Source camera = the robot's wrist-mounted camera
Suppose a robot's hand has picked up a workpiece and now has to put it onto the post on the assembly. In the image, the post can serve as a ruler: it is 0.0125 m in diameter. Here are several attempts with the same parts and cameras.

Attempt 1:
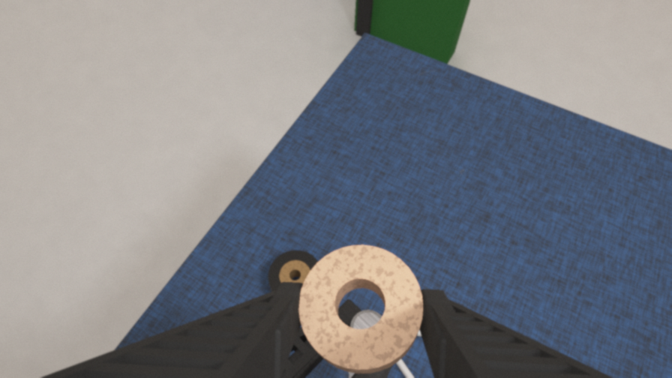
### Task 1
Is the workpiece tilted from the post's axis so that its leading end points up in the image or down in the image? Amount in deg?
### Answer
0°

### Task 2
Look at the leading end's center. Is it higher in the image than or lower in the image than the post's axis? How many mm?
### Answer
higher, 1.2 mm

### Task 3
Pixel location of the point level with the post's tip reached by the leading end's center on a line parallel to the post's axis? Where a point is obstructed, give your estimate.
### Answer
(361, 324)

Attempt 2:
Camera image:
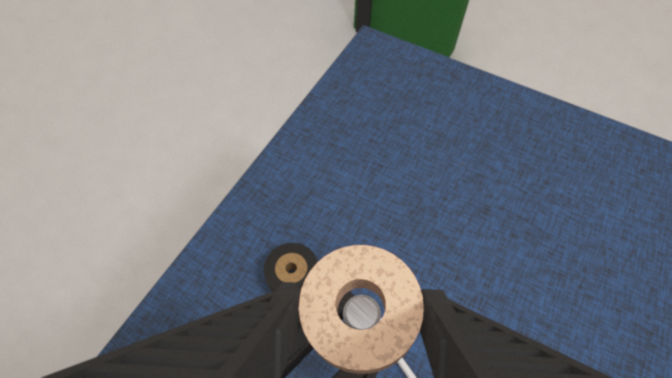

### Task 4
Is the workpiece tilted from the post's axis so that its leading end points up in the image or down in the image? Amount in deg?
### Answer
up, 1°

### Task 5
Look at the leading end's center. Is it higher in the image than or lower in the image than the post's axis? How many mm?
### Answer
lower, 1.8 mm

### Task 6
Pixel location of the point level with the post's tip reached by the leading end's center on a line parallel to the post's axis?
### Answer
(360, 318)

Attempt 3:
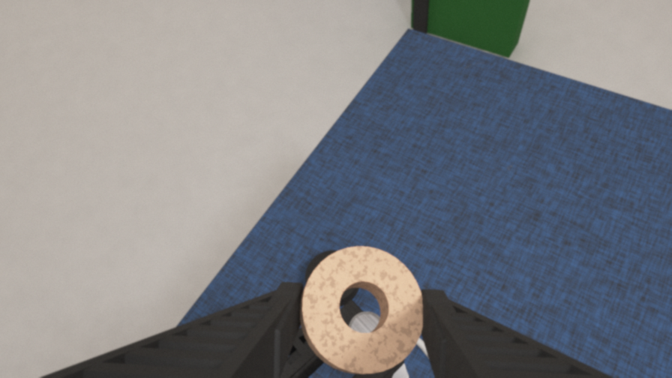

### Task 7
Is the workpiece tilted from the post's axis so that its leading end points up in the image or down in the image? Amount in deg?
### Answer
up, 6°

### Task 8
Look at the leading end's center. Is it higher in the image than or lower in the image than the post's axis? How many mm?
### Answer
higher, 2.8 mm

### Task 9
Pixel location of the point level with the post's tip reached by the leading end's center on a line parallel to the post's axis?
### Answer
(362, 321)

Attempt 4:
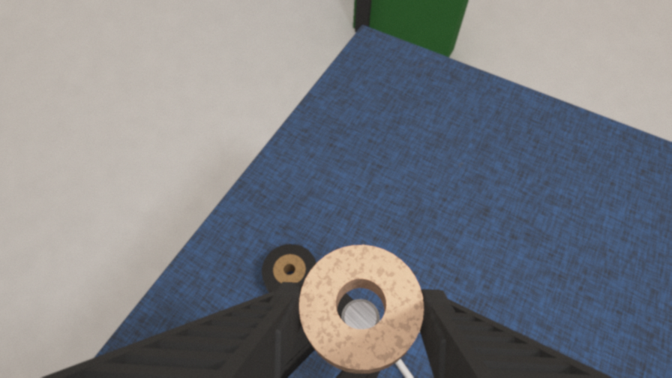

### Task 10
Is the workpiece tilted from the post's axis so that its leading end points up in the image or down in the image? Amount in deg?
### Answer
0°

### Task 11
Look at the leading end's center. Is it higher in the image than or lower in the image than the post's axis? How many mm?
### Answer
higher, 0.2 mm

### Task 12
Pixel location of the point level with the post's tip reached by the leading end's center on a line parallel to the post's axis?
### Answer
(360, 316)

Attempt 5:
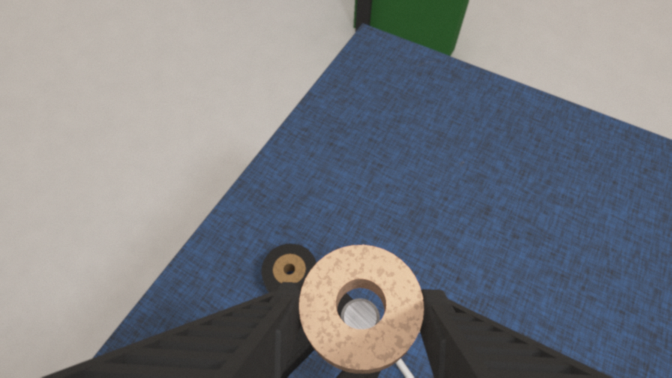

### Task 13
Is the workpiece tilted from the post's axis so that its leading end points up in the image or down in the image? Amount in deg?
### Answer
0°

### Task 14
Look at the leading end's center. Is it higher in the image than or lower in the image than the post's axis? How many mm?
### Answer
higher, 0.7 mm

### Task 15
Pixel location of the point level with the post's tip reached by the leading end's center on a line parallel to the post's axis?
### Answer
(360, 315)

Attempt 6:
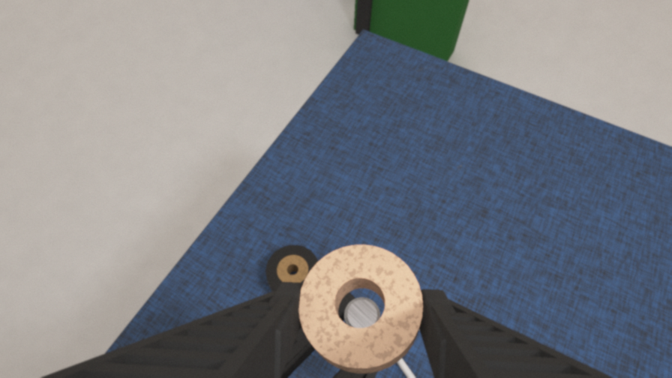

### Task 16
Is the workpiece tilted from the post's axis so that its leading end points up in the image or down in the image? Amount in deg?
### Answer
down, 2°

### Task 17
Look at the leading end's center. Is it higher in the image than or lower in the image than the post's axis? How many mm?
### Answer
lower, 2.9 mm

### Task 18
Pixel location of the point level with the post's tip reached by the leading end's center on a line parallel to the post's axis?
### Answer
(361, 323)

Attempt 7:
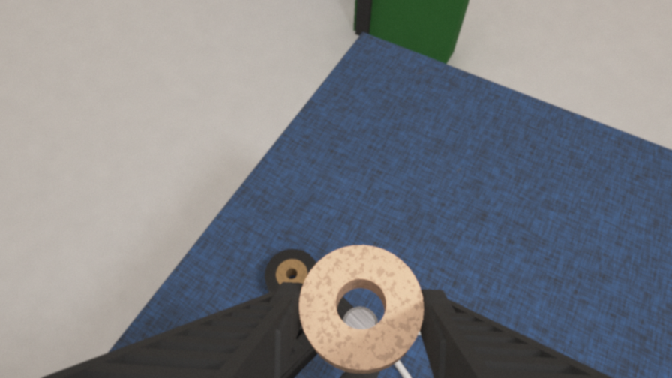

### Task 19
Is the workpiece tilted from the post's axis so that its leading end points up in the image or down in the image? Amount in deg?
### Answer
0°

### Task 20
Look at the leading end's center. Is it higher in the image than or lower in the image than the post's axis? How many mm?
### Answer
0.0 mm

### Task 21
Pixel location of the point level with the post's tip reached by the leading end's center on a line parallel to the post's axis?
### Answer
(360, 323)

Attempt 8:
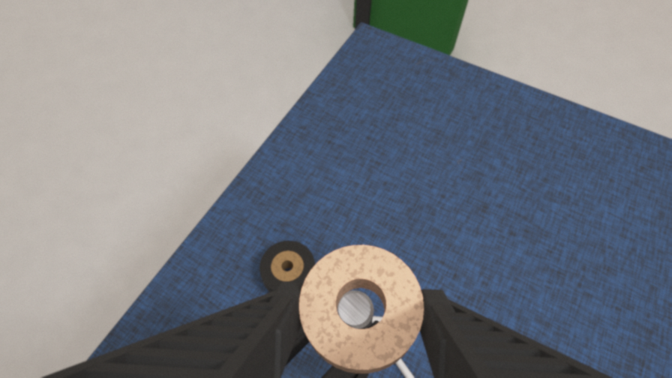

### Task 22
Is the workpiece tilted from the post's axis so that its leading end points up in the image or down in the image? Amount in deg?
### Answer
0°

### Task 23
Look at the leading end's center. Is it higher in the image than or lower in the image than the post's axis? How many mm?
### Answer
lower, 2.2 mm

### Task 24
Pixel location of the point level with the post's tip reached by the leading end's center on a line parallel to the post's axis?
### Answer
(360, 315)
